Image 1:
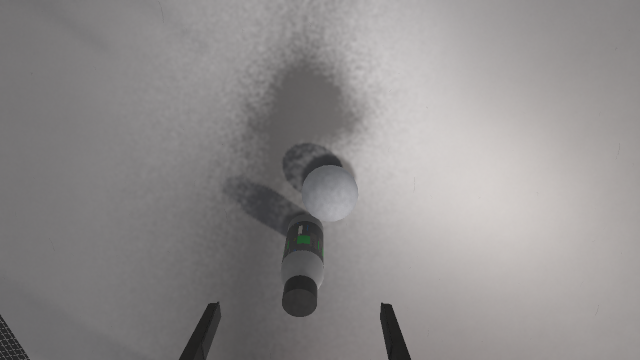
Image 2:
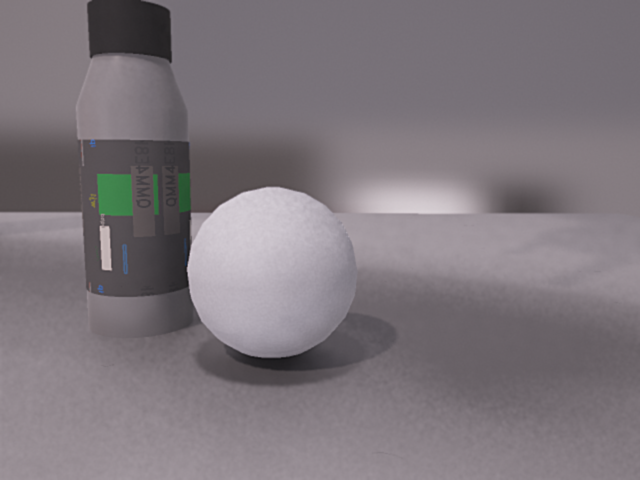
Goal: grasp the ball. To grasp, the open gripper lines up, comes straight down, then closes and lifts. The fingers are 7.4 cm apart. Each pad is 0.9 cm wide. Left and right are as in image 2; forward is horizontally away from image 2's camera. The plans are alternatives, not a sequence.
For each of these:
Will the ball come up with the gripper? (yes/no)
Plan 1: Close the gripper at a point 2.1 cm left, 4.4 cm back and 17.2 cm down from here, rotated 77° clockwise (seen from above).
no
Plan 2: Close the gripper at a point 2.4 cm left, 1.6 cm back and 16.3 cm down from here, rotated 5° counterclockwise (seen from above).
no
